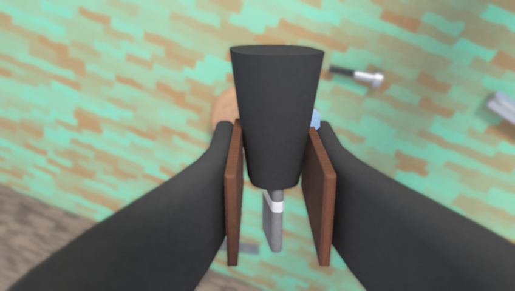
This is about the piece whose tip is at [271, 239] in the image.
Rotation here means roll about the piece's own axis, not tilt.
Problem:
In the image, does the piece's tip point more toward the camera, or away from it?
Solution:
Away
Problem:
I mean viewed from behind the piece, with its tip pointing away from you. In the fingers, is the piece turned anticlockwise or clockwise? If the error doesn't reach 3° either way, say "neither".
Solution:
Anticlockwise
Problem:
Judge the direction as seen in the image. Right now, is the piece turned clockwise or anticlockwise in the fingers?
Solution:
Anticlockwise
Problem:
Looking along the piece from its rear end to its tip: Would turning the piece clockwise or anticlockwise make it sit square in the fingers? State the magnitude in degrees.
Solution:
11° clockwise
